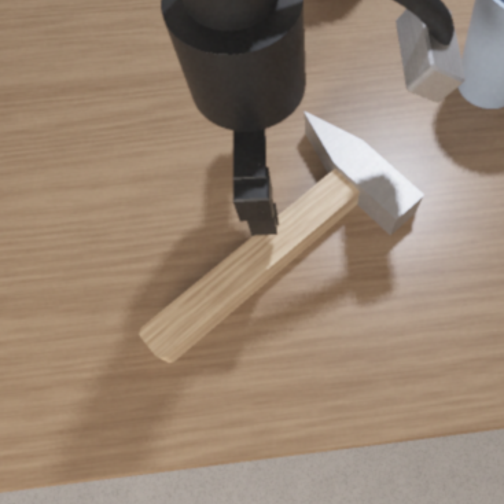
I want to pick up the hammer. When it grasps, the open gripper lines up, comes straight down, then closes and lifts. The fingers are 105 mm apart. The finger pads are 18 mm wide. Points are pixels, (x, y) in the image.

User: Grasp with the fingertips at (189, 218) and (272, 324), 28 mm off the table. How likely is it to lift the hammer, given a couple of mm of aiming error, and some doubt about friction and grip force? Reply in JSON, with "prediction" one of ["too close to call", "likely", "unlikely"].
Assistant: {"prediction": "unlikely"}
